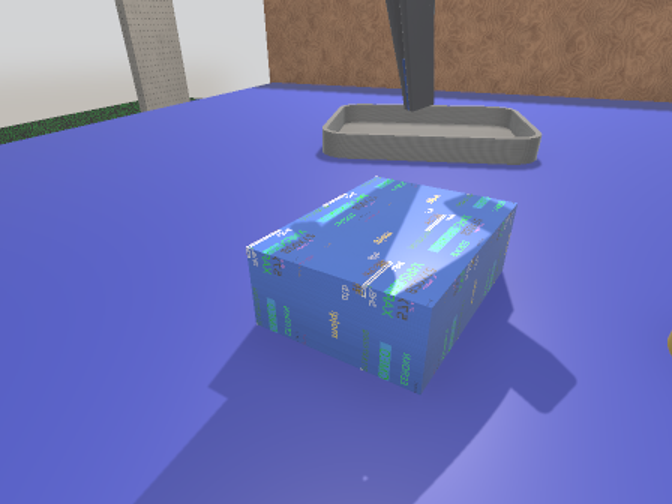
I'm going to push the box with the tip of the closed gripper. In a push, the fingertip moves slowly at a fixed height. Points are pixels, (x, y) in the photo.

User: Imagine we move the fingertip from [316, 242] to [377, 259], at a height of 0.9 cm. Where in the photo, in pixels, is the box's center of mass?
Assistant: [393, 260]

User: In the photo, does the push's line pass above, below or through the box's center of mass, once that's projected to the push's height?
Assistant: Above it

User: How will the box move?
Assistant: It slides, and turns clockwise by about 15° (seen from above).
